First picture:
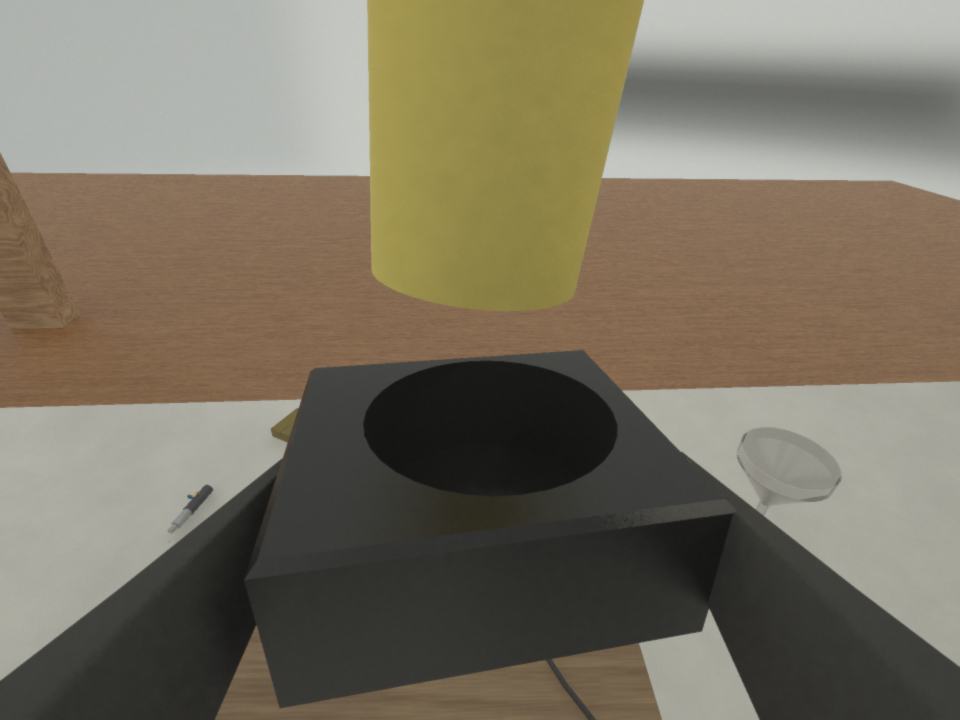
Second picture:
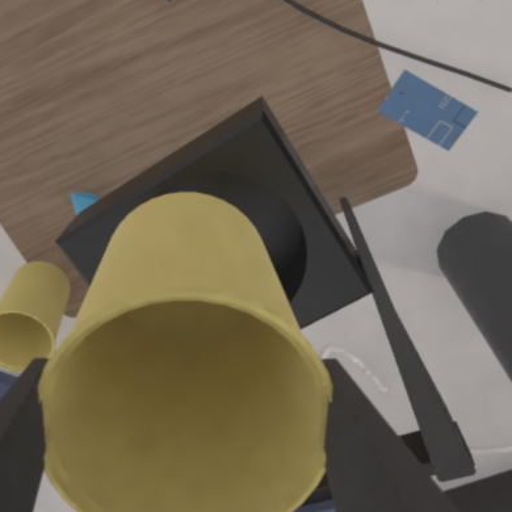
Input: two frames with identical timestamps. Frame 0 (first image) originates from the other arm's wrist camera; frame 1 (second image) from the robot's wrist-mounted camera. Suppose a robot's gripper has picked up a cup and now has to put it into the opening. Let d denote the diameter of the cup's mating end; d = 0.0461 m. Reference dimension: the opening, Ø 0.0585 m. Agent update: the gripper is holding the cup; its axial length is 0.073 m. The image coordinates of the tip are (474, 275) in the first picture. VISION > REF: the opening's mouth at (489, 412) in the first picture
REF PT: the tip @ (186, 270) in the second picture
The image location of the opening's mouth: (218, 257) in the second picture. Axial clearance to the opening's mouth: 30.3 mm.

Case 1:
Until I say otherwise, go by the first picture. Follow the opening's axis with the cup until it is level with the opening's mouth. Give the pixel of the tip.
(474, 391)

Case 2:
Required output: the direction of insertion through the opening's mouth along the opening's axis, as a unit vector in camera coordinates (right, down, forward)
[-0.01, 0.91, 0.42]

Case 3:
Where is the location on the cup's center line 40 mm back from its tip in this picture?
(496, 73)

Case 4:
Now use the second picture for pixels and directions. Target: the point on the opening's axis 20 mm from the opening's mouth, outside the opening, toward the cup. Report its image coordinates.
(214, 282)

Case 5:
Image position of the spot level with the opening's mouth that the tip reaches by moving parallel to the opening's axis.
(195, 233)

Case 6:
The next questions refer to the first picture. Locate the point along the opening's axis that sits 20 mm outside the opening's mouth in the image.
(491, 333)

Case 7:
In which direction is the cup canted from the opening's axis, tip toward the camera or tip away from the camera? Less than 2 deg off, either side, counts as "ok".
ok

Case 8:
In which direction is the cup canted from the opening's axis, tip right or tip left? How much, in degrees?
Left, 6 deg

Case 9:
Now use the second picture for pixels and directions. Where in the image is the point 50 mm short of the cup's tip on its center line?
(185, 361)

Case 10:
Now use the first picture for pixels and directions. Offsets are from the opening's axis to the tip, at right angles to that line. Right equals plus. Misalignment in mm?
-4 mm

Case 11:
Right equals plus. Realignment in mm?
4 mm

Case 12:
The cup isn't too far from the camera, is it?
Yes, it is.

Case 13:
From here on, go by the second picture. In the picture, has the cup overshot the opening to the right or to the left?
It has overshot to the left.
